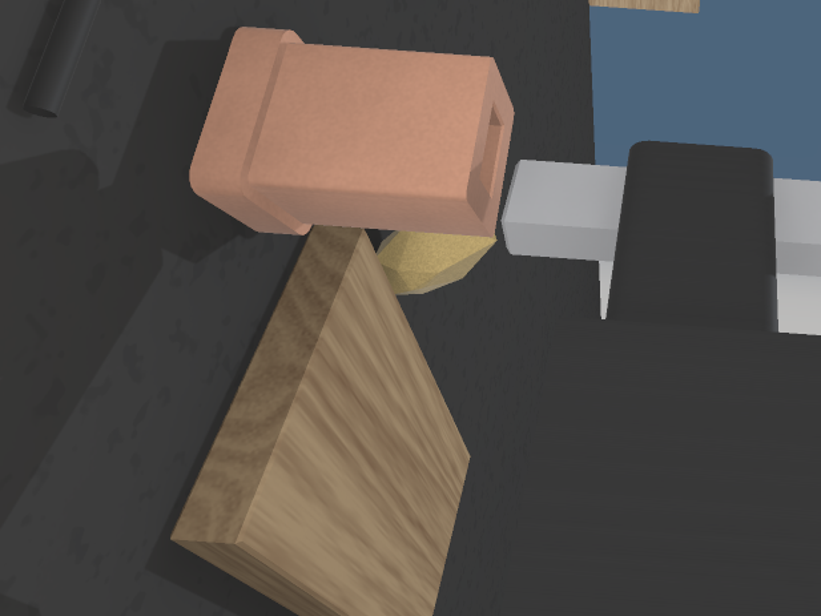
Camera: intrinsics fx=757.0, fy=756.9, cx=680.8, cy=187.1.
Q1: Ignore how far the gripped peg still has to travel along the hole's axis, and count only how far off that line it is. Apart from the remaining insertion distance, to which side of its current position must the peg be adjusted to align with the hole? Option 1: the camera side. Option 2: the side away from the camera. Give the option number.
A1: 2
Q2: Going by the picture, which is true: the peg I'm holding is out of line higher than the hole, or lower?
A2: lower
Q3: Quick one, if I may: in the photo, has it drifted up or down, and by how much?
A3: Down, 9.1 mm
